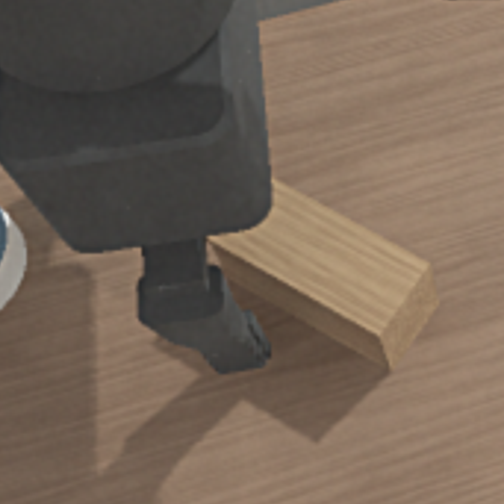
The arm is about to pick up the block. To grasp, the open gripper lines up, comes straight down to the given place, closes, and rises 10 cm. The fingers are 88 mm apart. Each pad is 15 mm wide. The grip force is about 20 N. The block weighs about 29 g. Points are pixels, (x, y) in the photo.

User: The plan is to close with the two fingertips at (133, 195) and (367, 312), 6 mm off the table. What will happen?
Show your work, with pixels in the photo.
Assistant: Way in: a finger hits the block at (385, 265).
Answer: A finger hits the block on the way in.
